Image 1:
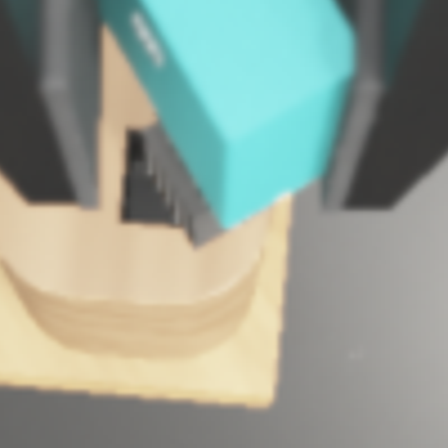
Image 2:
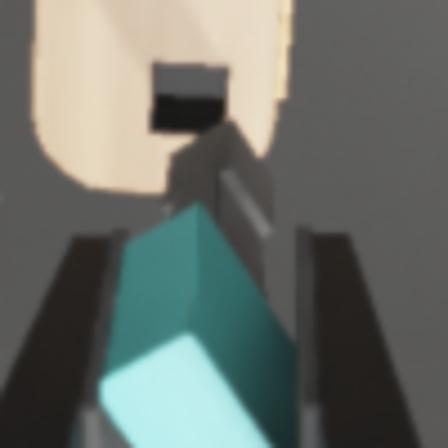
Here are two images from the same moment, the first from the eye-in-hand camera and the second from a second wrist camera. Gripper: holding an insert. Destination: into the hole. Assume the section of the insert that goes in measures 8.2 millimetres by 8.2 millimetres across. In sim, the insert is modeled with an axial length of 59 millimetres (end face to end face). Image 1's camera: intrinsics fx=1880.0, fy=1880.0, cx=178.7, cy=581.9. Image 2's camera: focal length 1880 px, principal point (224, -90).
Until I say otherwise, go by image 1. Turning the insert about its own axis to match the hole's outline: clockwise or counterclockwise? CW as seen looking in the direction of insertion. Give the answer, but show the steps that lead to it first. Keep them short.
Across its leading end, its midline runs from (178, 210) to (244, 171)
Matched to the hole, that would run from (173, 187) to (249, 194)
So it's rolled about 35° counterclockwise
Answer: Clockwise

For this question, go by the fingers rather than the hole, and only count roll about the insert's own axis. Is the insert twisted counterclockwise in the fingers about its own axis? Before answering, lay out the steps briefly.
Across its leading end, its midline runs from (178, 210) to (244, 171)
Square in the fingers, that would run from (173, 190) to (249, 191)
So it's rolled about 31° counterclockwise
Answer: Yes

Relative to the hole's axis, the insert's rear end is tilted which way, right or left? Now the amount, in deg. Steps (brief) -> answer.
Leading end at (211, 190)
50 mm back along its center line: (213, 11)
If it were straight, that would be at (226, 11)
The difference has a component of 12.5 px left
At about 16.54 px/mm, that's 12.5 / 16.54 = 0.8 mm
Its rear end leans asin(0.8 / 50) = 1° that way, so its leading end points right
Answer: Left, 1°

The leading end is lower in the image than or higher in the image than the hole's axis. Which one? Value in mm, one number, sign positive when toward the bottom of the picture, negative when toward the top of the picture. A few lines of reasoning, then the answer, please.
Leading end at (211, 190), hole at (170, 178)
Gap along the axis ≈ 9.9 mm
Pushed straight in, it lands at (209, 214)
Its miss has a component of 35.2 px toward the bottom of the picture
Scale that way ≈ 10.81 px/mm
Offset = 35.2 / 10.81 = 3.3 mm
Answer: 3.3

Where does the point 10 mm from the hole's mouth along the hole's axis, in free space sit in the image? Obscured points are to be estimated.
(169, 153)

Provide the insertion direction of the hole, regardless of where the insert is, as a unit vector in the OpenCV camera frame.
[0.00, 0.01, 1.00]

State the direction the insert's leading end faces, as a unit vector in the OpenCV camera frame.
[0.01, 0.01, 1.00]

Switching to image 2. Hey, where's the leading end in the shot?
(220, 159)

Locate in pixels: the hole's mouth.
(188, 100)

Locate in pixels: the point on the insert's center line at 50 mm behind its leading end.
(208, 392)

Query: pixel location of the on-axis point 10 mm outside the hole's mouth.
(186, 133)

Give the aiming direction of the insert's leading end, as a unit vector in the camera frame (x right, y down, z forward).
[0.02, -0.26, 0.97]

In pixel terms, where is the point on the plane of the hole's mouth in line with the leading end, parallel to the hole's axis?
(221, 126)

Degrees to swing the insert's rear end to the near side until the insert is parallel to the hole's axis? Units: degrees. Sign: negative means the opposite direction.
0
